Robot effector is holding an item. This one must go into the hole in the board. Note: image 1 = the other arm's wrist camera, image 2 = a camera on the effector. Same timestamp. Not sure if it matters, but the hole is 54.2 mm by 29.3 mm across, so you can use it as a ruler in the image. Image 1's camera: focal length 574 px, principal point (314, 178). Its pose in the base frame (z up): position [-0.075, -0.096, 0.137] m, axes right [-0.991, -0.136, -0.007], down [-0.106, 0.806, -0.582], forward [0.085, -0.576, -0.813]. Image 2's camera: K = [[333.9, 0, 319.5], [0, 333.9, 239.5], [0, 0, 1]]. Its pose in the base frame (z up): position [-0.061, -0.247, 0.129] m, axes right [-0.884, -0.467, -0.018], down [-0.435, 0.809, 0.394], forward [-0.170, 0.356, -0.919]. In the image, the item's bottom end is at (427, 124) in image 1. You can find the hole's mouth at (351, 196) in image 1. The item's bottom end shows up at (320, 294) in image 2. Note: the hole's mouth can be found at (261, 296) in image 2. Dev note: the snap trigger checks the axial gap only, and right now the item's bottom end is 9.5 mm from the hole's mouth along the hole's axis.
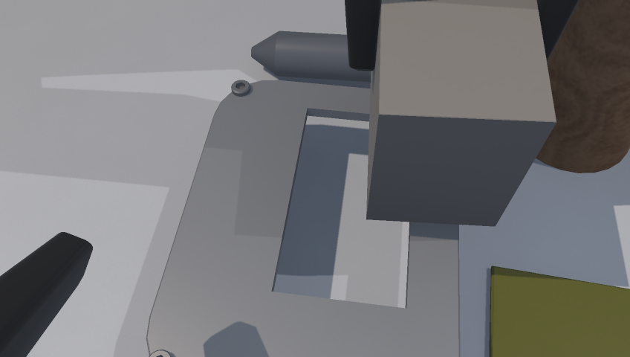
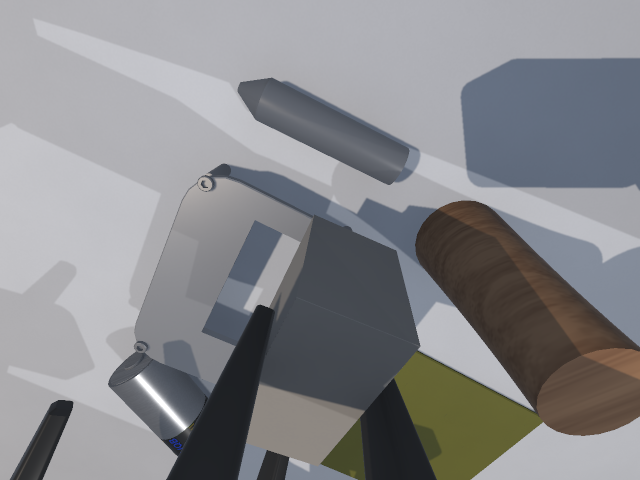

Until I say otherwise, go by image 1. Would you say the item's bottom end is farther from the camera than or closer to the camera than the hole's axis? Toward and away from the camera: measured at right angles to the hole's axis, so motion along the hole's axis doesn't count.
Farther
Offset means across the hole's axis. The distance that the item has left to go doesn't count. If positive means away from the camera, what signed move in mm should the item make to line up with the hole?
-18.0 mm
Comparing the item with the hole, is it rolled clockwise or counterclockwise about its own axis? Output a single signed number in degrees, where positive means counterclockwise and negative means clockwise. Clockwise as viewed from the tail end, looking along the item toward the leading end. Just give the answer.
4
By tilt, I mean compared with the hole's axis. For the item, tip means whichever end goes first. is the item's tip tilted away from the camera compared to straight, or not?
yes
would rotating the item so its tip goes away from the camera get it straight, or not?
no
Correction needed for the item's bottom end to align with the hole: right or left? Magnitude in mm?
15.4 mm left
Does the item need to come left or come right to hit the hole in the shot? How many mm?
Left, 15.4 mm
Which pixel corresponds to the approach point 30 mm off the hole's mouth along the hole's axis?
(357, 112)
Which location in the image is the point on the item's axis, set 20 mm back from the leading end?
(440, 70)
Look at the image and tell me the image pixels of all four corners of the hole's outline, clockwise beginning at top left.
(307, 107), (415, 118), (406, 308), (271, 291)
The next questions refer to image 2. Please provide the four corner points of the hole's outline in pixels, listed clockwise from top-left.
(254, 220), (329, 256), (267, 359), (201, 332)
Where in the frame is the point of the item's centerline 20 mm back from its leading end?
(316, 336)
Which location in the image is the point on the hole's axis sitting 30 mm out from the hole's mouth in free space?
(244, 351)
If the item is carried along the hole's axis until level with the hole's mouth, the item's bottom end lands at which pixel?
(321, 280)
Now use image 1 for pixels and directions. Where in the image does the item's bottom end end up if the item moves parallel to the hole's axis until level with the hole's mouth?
(421, 148)
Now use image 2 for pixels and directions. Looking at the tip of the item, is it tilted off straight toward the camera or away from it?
Toward
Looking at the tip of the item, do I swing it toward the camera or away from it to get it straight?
Away
